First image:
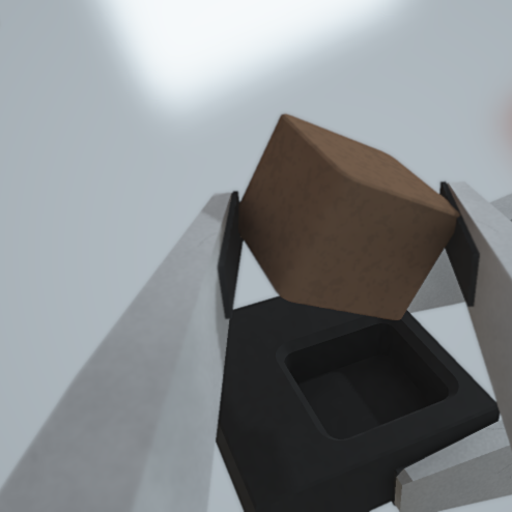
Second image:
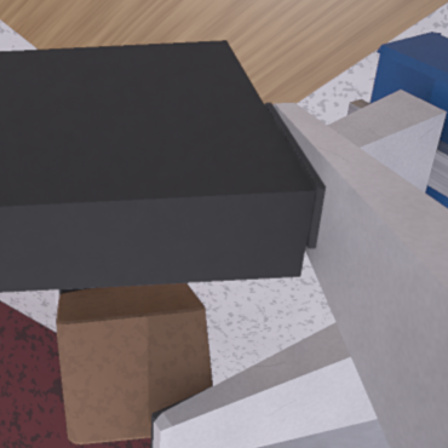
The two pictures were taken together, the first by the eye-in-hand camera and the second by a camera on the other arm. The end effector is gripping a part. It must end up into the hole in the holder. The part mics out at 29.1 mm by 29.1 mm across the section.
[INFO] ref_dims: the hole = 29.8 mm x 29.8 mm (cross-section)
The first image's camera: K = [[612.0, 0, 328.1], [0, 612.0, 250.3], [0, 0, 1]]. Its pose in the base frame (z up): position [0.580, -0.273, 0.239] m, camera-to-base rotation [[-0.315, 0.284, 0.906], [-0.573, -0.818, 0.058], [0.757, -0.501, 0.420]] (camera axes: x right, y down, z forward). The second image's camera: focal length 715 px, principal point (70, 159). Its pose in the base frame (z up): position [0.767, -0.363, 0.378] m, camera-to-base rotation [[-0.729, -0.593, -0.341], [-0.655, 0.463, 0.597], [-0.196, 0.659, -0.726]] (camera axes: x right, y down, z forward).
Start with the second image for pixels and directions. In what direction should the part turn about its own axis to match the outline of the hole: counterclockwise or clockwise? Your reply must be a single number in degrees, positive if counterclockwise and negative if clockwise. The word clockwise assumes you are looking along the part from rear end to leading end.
0
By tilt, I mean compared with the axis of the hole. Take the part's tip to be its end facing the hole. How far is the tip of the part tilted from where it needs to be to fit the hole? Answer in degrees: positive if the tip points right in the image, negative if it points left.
-6°
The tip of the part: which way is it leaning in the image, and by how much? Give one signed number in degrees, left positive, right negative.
6°
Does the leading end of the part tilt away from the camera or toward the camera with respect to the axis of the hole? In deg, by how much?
Away, 30 deg
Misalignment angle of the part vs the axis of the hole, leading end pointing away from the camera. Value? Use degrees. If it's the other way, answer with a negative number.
+30
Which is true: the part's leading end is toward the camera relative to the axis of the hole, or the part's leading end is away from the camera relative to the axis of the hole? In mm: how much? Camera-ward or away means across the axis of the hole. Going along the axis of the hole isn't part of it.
Away, 11.0 mm
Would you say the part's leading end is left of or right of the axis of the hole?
Left
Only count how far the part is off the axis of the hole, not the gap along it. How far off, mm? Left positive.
0.8 mm
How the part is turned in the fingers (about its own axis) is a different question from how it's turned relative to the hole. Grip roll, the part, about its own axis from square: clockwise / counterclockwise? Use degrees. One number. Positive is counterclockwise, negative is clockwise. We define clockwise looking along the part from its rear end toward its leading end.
+26
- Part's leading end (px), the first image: (314, 269)
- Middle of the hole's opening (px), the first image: (363, 368)
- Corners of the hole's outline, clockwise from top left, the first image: (279, 349), (387, 314), (455, 388), (333, 437)
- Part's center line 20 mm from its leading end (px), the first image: (362, 180)
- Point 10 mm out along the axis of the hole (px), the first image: (363, 334)
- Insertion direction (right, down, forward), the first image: [0.03, 0.85, 0.53]
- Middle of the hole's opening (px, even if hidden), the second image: (130, 207)
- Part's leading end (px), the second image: (126, 298)
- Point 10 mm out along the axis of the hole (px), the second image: (130, 252)
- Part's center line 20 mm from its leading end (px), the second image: (135, 392)
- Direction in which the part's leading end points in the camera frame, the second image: [-0.10, -0.99, -0.02]
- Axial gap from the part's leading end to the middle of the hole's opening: 31.1 mm
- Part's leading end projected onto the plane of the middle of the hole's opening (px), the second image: (126, 173)
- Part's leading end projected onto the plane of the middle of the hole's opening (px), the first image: (320, 385)
